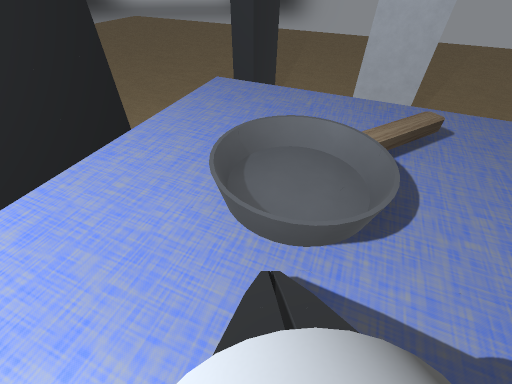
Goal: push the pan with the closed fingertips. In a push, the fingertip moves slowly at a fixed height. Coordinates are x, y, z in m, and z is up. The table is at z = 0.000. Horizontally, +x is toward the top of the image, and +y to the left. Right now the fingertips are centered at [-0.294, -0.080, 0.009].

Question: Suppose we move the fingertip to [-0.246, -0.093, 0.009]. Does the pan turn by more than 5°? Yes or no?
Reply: No
